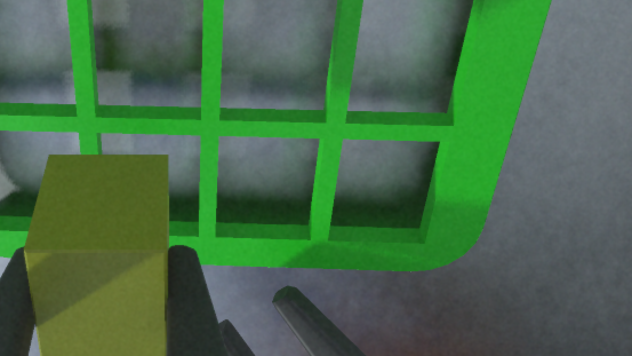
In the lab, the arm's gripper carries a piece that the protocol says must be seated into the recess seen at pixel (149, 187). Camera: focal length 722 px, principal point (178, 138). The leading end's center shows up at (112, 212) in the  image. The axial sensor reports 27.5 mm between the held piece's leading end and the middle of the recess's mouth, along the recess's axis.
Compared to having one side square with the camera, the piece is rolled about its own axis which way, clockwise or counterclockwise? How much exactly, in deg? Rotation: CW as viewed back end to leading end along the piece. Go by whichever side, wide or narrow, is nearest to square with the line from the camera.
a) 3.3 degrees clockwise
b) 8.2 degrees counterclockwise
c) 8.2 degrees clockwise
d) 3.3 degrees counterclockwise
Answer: b

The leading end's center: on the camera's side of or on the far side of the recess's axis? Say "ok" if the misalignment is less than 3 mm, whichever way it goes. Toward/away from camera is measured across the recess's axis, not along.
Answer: camera's side

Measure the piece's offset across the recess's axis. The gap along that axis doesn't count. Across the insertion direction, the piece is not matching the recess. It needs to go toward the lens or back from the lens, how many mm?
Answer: Back from the lens, 12 mm.

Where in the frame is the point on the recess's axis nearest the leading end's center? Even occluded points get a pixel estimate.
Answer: (141, 253)

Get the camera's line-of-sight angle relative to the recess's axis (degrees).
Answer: 37.3

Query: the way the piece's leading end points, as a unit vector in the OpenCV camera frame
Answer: [0.00, -0.55, 0.84]

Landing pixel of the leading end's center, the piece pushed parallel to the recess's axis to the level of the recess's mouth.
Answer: (124, 148)

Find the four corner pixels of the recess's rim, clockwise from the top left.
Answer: (96, 132), (200, 135), (198, 236), (103, 233)

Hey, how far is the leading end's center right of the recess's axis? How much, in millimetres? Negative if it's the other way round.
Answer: -9

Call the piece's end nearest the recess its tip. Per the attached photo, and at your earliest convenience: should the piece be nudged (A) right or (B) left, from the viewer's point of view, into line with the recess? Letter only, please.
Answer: A

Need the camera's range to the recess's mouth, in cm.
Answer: 20.5 cm

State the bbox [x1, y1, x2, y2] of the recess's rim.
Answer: [96, 132, 200, 236]

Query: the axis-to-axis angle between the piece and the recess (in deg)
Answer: 2.7
